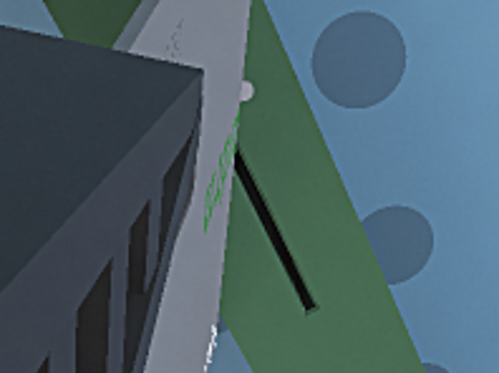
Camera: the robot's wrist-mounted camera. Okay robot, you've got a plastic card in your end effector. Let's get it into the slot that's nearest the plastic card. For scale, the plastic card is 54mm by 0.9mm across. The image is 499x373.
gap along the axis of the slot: 1.5 mm
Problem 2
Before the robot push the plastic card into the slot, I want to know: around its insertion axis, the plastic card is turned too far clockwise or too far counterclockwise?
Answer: Too far clockwise
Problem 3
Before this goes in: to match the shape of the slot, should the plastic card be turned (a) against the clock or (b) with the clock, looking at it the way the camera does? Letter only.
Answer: a
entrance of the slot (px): (209, 105)
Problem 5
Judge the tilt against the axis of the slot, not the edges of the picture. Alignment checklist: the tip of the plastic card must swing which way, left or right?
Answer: left
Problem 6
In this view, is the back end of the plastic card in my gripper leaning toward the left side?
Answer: Yes
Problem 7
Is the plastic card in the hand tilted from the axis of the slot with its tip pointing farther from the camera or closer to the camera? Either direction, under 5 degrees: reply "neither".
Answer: farther
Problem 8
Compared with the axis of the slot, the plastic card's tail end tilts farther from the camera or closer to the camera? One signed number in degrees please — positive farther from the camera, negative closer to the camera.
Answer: -10
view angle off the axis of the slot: 25 degrees
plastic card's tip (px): (234, 115)
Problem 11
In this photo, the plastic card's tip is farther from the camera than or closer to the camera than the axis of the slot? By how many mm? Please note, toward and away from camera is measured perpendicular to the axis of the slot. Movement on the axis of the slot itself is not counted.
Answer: 1.2 mm farther
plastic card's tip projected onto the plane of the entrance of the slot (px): (231, 108)
